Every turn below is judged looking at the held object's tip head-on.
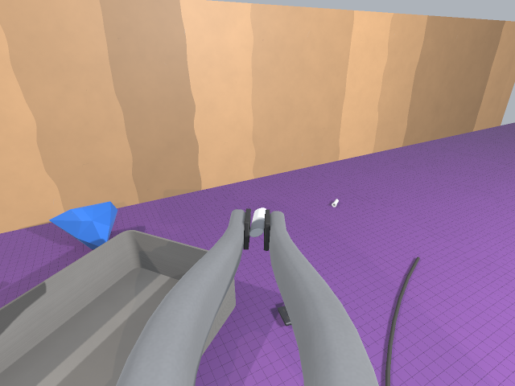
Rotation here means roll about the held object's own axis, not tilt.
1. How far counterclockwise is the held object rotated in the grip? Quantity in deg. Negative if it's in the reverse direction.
-24

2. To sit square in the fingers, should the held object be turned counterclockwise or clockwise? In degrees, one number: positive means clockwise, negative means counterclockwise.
-24
